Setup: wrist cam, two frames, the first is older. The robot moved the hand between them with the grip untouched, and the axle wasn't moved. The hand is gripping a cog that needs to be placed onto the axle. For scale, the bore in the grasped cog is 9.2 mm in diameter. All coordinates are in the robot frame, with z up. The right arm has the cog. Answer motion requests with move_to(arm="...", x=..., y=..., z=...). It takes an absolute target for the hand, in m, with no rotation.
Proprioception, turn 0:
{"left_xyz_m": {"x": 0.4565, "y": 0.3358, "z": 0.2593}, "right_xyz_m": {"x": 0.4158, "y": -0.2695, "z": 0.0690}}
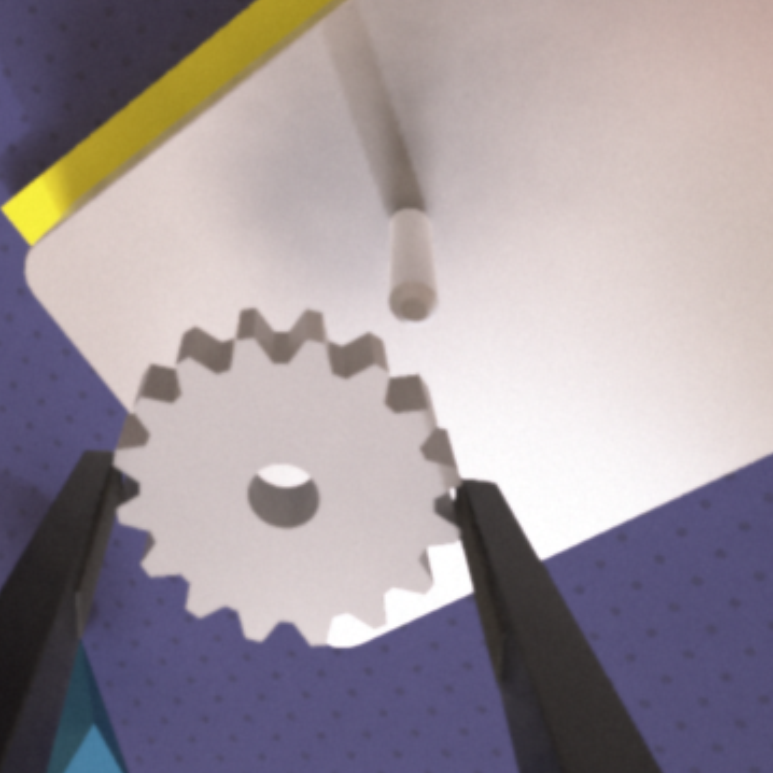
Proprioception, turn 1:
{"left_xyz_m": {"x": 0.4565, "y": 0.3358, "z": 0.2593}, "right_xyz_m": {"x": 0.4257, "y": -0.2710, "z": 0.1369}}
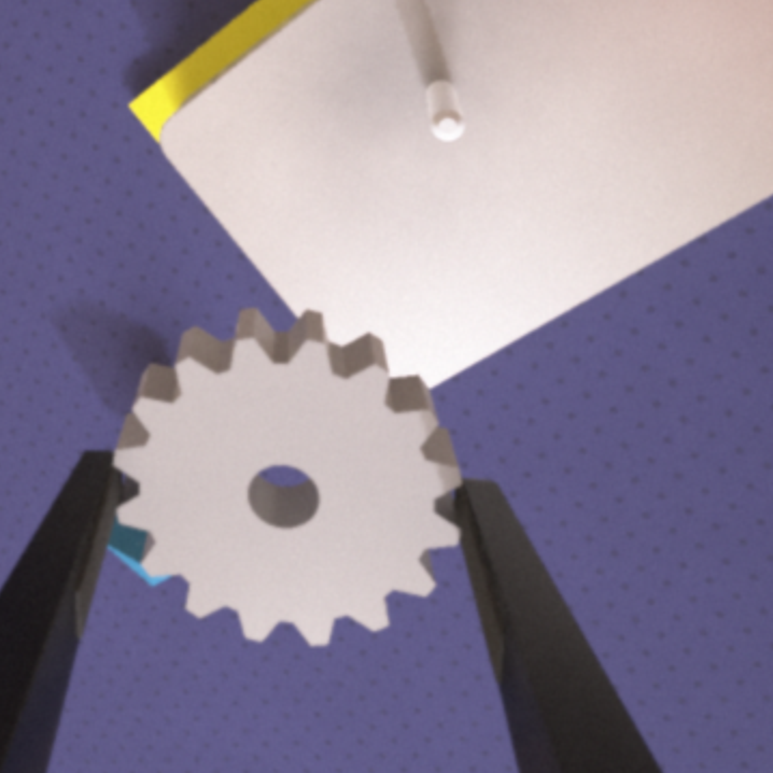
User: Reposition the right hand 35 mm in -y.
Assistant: move_to(arm="right", x=0.4257, y=-0.3060, z=0.1369)
